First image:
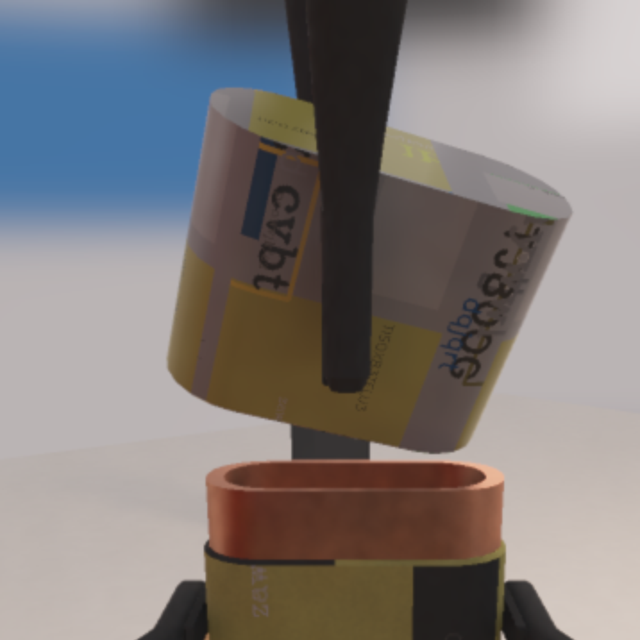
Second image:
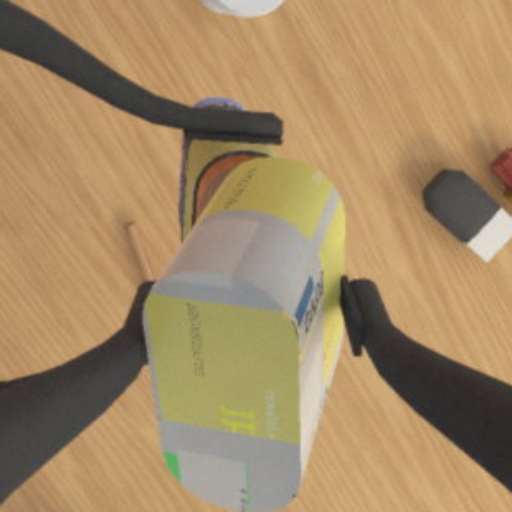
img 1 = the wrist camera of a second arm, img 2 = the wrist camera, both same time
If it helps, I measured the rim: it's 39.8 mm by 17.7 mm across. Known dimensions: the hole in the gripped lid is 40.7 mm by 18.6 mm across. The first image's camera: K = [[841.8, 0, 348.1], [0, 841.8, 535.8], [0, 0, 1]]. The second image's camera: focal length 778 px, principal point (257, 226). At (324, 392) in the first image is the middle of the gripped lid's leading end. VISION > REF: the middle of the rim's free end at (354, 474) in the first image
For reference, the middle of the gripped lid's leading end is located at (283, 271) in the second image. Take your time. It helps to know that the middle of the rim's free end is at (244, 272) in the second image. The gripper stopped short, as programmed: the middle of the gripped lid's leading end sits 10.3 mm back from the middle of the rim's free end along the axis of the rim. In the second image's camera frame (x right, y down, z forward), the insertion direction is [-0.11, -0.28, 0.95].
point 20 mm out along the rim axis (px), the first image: (354, 321)
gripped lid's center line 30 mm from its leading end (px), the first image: (392, 171)
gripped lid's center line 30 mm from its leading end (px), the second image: (229, 392)
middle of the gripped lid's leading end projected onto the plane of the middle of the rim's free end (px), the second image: (275, 252)
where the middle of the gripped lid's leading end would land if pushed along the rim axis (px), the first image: (325, 465)

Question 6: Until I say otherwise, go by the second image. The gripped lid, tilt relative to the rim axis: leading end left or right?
right

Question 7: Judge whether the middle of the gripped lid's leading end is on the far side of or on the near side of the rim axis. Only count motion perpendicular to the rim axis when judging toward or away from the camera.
near side

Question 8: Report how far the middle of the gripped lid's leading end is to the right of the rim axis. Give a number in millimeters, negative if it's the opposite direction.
6.5

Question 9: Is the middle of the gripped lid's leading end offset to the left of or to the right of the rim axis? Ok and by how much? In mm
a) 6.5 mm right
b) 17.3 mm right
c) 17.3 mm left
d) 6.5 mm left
a

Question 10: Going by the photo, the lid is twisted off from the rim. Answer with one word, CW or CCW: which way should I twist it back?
CW

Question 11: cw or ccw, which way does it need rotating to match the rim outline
cw

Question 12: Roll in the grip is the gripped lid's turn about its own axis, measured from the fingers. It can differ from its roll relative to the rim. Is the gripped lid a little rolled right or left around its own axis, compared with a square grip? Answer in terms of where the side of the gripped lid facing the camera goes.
left

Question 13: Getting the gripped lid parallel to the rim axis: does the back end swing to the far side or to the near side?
near side

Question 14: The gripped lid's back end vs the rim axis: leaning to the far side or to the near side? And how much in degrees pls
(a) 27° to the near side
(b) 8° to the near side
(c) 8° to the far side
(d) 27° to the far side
c

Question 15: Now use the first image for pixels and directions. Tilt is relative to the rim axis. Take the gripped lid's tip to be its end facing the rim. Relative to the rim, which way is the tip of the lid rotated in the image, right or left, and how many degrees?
Left, 16 degrees

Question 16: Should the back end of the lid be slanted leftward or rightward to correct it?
It should be slanted leftward.

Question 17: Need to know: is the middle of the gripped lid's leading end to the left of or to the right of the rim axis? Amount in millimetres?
left, 4.1 mm

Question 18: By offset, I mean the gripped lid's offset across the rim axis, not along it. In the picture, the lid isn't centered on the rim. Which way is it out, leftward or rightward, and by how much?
Leftward, 4.1 mm
